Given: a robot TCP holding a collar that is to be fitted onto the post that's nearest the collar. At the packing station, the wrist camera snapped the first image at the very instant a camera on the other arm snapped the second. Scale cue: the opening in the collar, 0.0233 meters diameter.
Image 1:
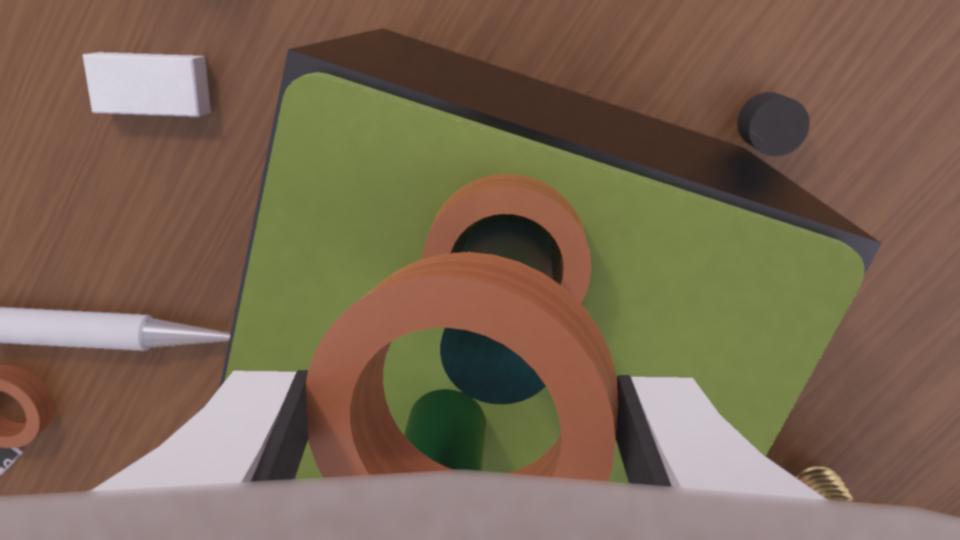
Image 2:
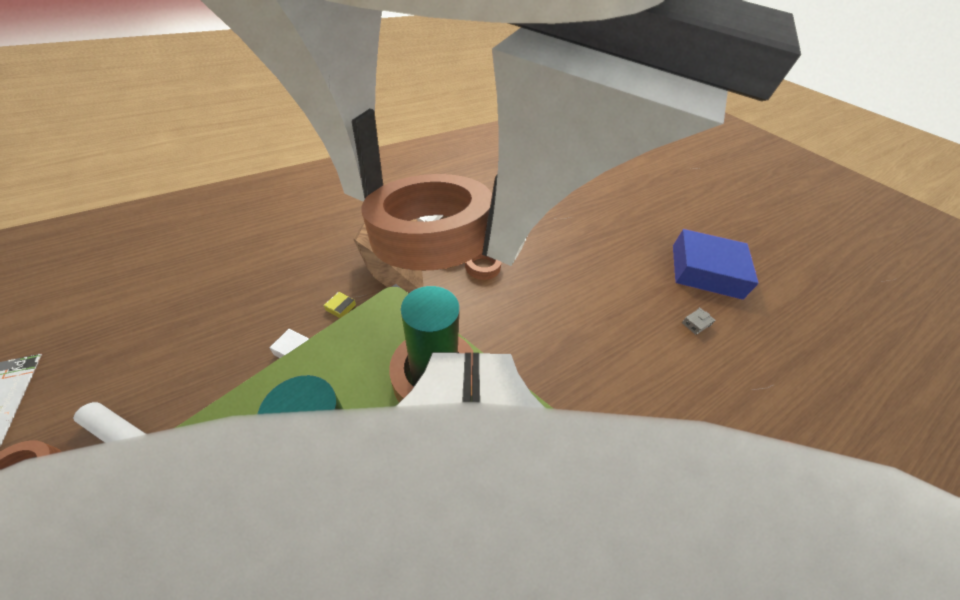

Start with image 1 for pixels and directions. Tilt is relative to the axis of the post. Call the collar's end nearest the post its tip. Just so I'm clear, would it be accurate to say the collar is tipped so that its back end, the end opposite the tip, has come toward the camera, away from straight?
Yes

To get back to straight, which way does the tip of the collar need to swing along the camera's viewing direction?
Toward the camera

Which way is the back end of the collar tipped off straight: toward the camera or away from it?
The back end is tipped toward the camera.

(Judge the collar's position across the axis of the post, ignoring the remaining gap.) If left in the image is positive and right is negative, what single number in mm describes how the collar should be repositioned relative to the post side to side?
-2.9 mm

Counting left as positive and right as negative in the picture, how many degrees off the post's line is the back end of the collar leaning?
9°

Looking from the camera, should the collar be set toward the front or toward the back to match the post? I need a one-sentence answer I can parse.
It should be set toward the back.

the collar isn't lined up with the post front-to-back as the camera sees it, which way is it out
forward, toward the camera

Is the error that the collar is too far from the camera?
No
